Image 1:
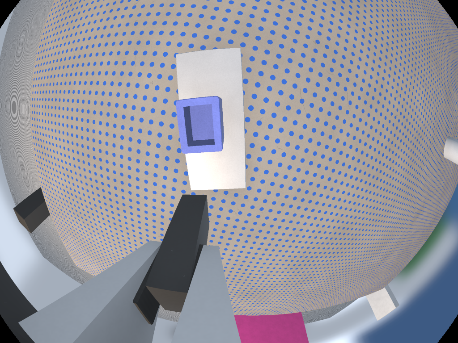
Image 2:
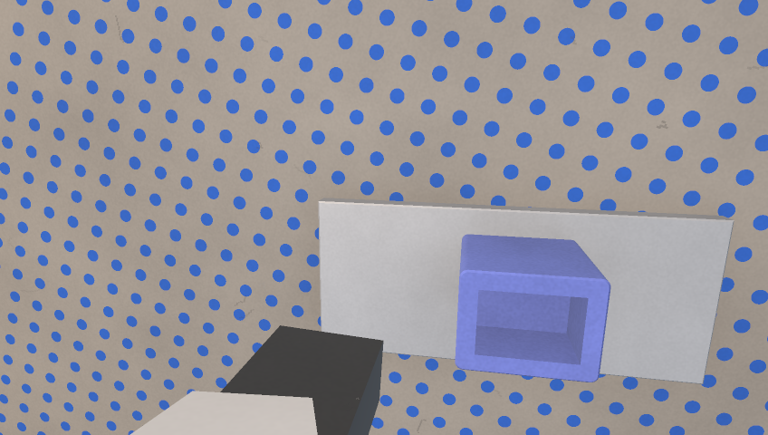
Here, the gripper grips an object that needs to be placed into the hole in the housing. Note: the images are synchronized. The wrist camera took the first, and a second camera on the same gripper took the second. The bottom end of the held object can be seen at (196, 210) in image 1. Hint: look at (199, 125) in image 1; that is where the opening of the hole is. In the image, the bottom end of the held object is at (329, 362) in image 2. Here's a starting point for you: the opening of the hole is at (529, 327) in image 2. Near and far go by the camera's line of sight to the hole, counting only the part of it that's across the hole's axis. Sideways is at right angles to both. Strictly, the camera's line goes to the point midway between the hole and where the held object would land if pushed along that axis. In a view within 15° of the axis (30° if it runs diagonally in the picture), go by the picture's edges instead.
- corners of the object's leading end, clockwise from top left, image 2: (280, 325), (383, 340), (379, 399), (279, 383)
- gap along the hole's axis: 23.3 mm
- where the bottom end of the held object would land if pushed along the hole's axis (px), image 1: (203, 186)

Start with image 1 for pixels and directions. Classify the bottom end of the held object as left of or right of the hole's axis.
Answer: right

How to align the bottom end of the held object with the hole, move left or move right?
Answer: left
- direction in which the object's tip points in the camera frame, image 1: [0.00, -0.40, 0.92]
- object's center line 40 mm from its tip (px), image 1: (176, 290)

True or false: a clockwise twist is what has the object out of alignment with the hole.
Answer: True

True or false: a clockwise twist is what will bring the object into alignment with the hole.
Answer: False
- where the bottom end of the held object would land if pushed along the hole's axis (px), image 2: (361, 305)
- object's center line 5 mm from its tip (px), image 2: (320, 379)
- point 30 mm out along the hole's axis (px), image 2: (555, 423)

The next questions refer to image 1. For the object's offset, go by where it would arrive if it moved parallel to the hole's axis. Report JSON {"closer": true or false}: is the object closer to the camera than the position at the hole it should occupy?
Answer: {"closer": false}

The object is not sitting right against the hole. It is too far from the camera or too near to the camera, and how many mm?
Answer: Too far from the camera, by 30.7 mm.
